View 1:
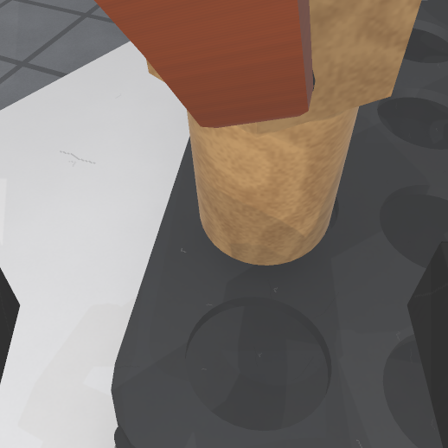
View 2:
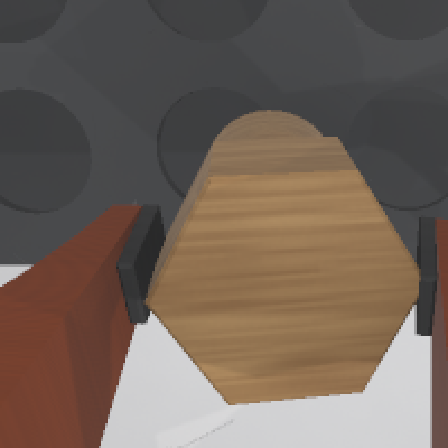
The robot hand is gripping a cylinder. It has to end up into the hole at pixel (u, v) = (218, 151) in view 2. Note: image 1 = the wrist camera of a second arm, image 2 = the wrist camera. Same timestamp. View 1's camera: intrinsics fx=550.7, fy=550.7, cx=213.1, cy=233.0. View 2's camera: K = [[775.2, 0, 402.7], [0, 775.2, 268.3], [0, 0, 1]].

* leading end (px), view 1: (264, 207)
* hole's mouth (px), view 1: (280, 200)
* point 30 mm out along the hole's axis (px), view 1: (303, 92)
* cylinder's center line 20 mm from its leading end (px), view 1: (268, 143)
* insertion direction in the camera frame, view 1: [-0.05, 0.65, 0.76]
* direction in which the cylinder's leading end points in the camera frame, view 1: [0.05, 0.51, 0.86]
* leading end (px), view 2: (271, 175)
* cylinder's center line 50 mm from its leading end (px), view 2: (284, 255)
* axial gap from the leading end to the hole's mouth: 10 mm
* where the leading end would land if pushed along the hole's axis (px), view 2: (278, 167)
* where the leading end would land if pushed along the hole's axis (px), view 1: (258, 239)
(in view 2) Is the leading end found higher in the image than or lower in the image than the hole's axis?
lower
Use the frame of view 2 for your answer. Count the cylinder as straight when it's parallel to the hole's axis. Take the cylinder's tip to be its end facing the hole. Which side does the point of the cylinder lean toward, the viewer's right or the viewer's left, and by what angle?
The viewer's left, 11°
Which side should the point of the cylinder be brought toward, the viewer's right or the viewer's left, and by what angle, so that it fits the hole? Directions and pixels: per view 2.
The viewer's right, 11°
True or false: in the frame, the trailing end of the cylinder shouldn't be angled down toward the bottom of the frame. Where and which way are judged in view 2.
True
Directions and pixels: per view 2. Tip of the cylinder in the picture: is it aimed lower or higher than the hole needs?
higher
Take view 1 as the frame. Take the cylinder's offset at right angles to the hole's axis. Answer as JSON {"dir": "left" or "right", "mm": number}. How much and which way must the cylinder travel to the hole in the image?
{"dir": "right", "mm": 3}
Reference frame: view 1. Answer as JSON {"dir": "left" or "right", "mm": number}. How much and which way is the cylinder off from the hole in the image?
{"dir": "left", "mm": 3}
